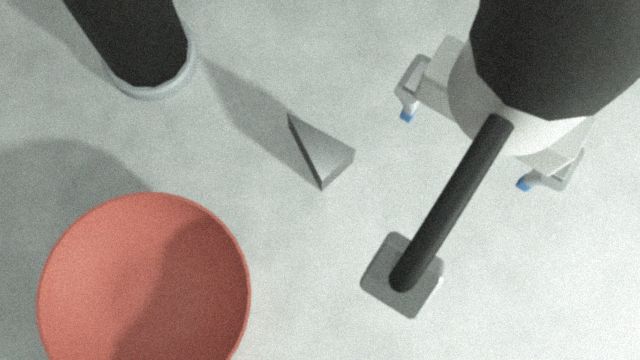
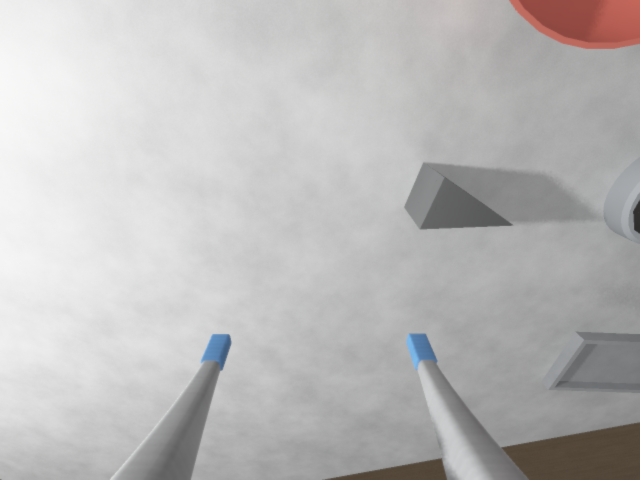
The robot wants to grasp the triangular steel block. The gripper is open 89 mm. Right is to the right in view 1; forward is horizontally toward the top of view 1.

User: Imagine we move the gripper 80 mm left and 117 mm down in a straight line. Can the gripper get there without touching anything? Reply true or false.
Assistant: false
